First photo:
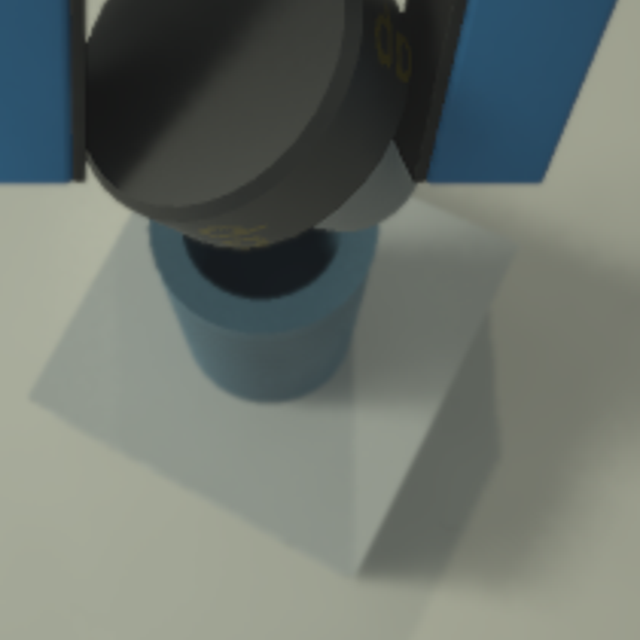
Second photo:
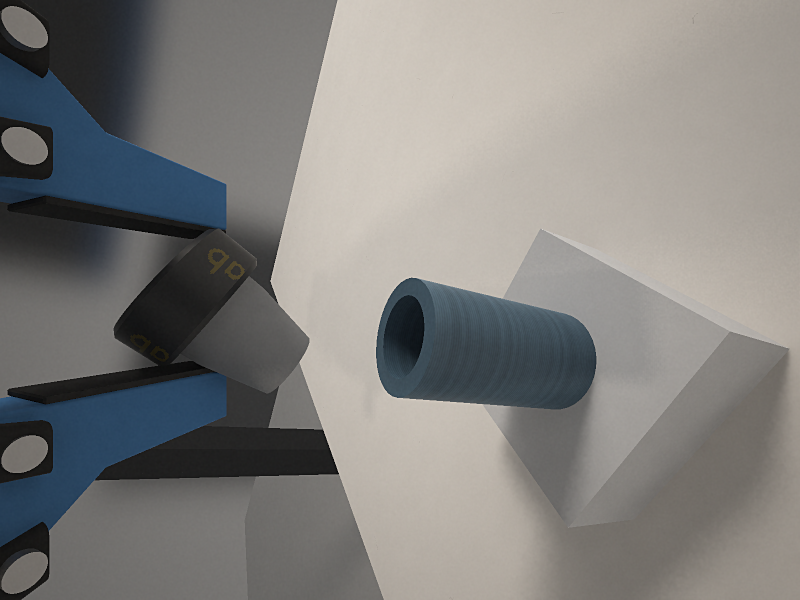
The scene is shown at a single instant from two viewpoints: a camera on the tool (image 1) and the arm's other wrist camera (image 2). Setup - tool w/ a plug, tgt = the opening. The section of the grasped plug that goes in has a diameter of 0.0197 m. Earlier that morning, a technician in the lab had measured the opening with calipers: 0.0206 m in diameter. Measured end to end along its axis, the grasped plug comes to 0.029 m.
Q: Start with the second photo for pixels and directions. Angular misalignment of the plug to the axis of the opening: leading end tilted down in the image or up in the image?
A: down

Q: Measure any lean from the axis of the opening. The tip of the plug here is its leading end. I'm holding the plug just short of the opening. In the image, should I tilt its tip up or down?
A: Up

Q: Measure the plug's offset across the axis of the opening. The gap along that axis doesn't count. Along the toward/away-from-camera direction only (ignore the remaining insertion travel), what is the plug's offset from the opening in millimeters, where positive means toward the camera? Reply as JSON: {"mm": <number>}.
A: {"mm": -4}
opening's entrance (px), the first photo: (261,223)
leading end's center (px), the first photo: (355,162)
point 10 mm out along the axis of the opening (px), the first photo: (259,195)
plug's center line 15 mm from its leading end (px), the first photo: (285,113)
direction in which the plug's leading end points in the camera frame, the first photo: [0.63, 0.19, 0.75]
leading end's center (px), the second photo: (287,364)
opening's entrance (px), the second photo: (401,336)
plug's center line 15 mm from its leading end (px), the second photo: (229,322)
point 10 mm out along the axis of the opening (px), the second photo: (364,330)
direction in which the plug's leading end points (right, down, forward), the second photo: [0.70, 0.63, 0.34]
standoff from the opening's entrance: 26 mm
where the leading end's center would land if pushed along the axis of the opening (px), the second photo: (390,374)
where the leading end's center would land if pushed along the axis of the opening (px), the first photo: (342,240)

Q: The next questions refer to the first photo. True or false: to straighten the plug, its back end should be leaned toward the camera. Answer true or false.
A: false
